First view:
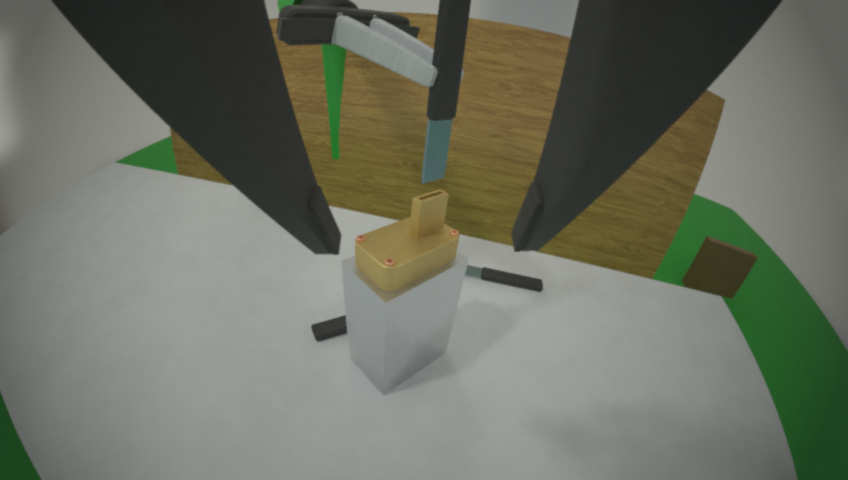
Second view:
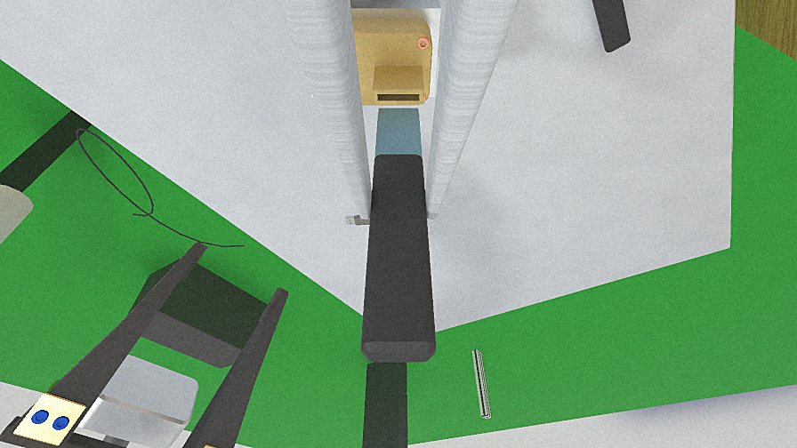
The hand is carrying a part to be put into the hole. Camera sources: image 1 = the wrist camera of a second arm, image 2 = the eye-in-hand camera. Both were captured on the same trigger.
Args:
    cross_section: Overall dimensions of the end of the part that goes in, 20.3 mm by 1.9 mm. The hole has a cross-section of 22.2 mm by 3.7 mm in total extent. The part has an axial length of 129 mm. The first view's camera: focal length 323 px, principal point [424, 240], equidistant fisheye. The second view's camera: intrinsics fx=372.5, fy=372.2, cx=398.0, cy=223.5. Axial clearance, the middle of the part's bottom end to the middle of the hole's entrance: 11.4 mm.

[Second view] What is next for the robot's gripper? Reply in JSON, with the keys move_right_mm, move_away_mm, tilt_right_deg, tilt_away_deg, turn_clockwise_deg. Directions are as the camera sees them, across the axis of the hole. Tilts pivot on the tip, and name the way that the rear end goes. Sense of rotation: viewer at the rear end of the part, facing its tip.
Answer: {"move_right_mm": 0.0, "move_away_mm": 0.0, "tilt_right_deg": 0, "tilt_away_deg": 0, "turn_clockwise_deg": 0}

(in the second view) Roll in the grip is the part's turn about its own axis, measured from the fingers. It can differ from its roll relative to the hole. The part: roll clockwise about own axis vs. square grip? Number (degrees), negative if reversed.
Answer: 0
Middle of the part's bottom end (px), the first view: [433, 180]
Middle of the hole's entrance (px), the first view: [431, 195]
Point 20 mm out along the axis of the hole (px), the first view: [434, 168]
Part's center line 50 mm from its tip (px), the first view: [442, 108]
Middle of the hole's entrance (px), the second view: [398, 97]
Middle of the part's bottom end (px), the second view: [398, 108]
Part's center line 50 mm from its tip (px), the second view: [398, 171]
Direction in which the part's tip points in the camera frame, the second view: [0.00, -0.73, 0.68]
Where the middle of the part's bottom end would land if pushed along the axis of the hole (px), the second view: [398, 97]
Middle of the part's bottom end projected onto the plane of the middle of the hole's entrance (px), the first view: [431, 195]
